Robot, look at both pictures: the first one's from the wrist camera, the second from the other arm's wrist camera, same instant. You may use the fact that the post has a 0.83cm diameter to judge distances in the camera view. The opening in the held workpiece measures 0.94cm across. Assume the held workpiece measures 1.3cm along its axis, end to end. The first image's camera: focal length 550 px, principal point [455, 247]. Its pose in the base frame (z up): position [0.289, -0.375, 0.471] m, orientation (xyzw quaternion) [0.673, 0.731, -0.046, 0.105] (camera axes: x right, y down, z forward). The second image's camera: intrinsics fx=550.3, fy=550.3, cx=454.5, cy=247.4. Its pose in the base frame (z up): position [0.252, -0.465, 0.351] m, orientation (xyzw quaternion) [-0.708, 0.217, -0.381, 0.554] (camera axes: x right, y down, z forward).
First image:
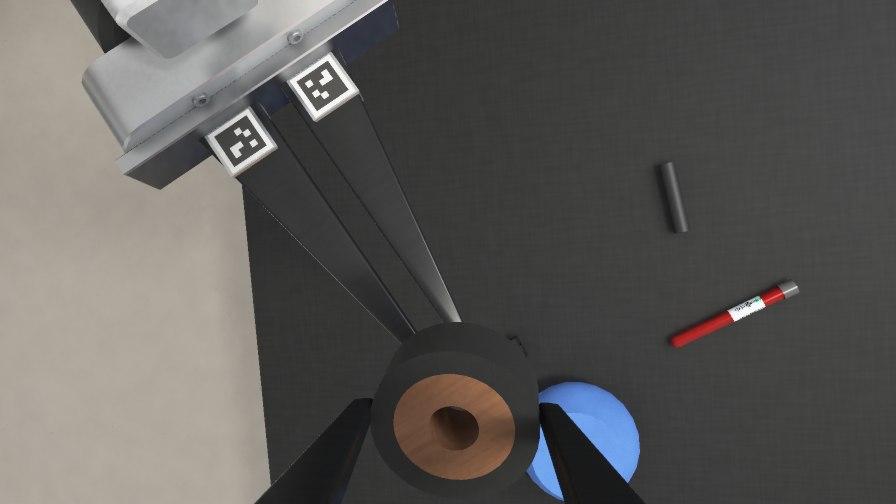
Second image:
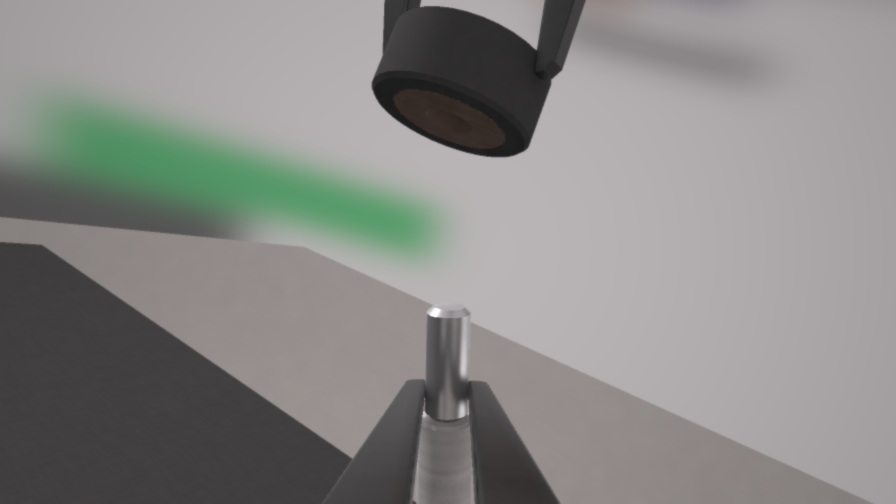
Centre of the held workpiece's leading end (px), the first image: [461, 390]
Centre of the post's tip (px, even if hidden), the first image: [449, 361]
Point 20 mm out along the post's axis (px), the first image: [448, 370]
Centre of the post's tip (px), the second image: [448, 306]
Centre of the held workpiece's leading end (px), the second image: [448, 121]
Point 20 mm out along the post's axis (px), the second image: [451, 199]
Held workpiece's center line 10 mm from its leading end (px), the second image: [467, 74]
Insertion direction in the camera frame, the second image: [-0.03, 0.99, 0.13]
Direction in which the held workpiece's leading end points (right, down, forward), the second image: [-0.34, 0.93, -0.14]
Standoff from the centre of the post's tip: 34.4 mm
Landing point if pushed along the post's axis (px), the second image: [444, 302]
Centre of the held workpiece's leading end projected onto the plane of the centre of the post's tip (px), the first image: [460, 370]
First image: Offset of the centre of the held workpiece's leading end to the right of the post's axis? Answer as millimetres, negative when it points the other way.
2.8
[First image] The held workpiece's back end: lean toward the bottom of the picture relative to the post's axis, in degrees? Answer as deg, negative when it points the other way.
23.0
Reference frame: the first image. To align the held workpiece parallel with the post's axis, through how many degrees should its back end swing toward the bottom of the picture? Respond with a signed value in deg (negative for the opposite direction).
-23.0
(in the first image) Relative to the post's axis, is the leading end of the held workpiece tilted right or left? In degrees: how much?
Right, 6.6°
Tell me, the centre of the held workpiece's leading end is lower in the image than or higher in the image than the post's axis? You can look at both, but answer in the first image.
Lower
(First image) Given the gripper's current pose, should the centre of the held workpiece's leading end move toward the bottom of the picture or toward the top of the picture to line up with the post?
Up
